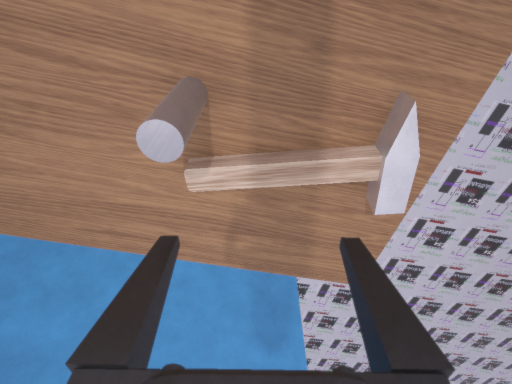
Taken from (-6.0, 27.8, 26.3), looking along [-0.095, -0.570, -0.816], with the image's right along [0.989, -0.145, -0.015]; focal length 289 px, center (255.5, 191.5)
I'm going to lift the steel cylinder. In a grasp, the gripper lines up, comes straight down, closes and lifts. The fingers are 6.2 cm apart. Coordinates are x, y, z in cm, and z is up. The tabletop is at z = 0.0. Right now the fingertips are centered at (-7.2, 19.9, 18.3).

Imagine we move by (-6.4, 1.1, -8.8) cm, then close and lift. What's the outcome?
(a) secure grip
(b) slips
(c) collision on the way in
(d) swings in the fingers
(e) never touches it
a

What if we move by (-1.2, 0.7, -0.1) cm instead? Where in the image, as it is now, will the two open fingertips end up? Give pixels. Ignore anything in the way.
(142, 227) and (306, 229)

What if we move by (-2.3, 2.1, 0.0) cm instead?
(98, 203) and (274, 205)

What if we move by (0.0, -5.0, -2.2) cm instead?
(215, 277) and (329, 278)

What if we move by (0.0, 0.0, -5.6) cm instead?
(203, 166) and (317, 167)
